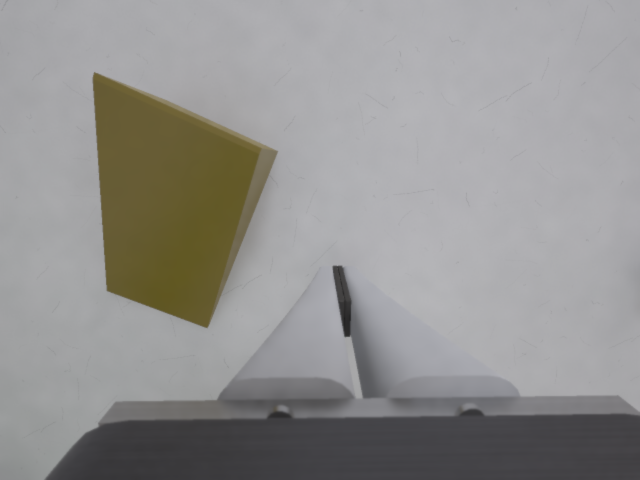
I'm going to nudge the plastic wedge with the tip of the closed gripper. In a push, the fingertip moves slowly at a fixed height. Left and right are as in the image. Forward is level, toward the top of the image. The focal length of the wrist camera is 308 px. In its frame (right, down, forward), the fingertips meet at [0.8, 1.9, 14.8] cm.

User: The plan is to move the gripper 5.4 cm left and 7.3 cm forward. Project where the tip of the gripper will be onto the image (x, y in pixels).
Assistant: [209, 116]

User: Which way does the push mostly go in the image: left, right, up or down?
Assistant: up

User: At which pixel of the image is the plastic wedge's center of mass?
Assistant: [185, 201]

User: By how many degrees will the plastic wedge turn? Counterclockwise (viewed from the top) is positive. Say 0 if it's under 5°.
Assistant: 43
